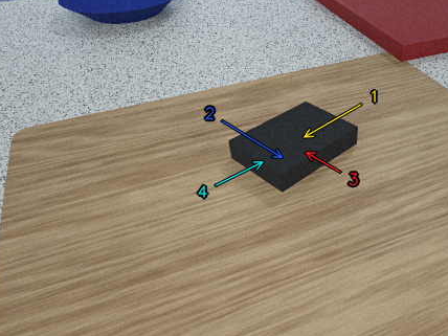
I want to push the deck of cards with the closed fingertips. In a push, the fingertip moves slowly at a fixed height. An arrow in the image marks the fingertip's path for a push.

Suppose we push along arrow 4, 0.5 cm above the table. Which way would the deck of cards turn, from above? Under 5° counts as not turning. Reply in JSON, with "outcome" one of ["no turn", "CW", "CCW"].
{"outcome": "no turn"}
